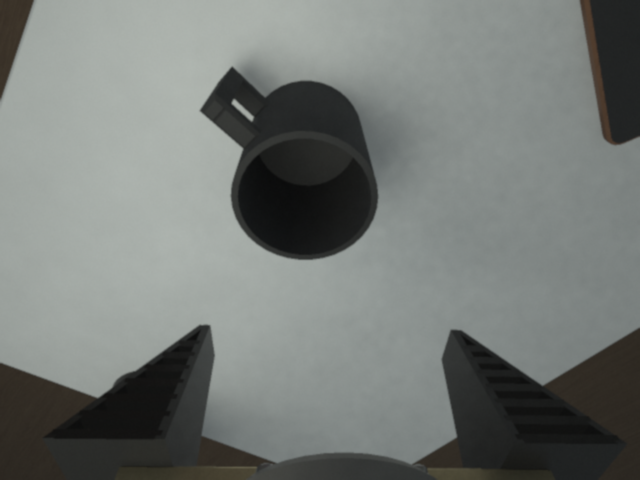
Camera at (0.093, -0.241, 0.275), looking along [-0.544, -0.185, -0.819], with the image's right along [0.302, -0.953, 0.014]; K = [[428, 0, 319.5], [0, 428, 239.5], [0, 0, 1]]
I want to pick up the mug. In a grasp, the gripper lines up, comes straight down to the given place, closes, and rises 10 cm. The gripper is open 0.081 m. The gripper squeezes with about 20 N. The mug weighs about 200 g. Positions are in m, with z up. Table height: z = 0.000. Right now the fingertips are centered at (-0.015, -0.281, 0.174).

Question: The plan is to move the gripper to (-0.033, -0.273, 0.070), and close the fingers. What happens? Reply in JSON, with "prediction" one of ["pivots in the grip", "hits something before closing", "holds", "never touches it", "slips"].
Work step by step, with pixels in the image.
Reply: Open fingertips: (229, 217) and (372, 221)
Their height above the table: 0.070 m
Way in: clear.
The fingers overlap it by 0.016 m from their tips.
Width at the pads: 0.071 m
Once gripped, the pads press on it about 5° from head-on.
Weight: about 200 g
Center of mass: (298, 154), 0.026 m horizontally from the middle of where it's gripped
The pads can hold that.
Answer: {"prediction": "holds"}

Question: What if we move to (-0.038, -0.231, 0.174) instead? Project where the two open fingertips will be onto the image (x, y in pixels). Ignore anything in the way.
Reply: (59, 355) and (290, 359)

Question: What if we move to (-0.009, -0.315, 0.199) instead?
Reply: (312, 415) and (574, 418)
